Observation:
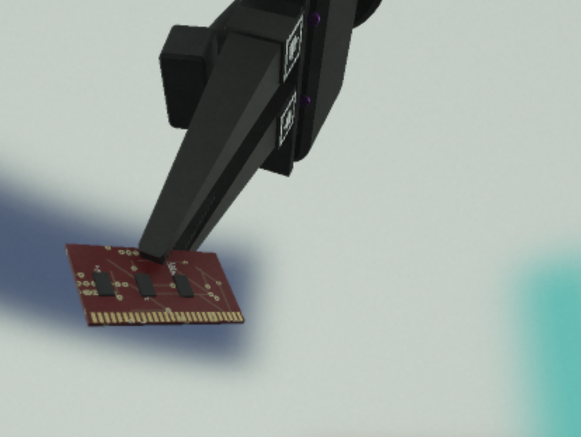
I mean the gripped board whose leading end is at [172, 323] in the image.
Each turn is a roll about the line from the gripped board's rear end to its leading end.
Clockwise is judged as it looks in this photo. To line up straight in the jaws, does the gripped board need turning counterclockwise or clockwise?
Counterclockwise
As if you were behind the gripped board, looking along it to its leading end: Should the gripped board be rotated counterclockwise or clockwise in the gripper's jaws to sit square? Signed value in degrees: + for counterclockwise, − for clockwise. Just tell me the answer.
-31
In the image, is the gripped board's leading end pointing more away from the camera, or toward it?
Toward
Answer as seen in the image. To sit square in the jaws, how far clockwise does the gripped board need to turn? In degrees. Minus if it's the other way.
-31
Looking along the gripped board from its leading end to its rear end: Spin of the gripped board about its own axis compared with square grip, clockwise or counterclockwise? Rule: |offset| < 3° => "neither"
Clockwise
